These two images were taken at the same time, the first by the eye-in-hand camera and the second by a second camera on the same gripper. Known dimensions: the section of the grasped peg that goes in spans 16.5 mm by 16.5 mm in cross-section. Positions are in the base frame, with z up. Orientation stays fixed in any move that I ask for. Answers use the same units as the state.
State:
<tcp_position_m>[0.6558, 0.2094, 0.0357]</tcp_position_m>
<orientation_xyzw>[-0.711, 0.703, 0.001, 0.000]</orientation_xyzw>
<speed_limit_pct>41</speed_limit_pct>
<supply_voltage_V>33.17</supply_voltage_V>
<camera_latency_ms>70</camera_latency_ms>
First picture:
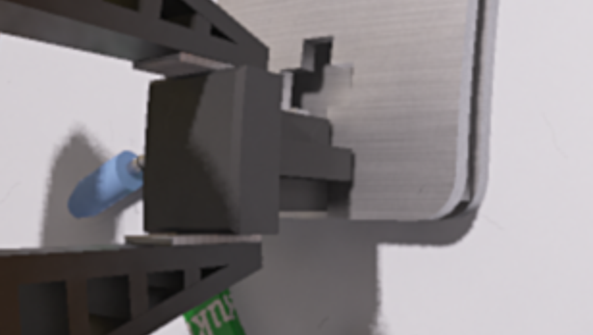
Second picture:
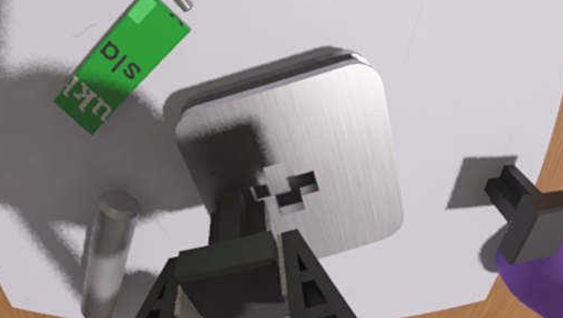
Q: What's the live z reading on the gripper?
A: 0.0357
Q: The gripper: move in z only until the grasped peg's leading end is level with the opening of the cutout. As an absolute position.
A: [0.6558, 0.2094, 0.0342]
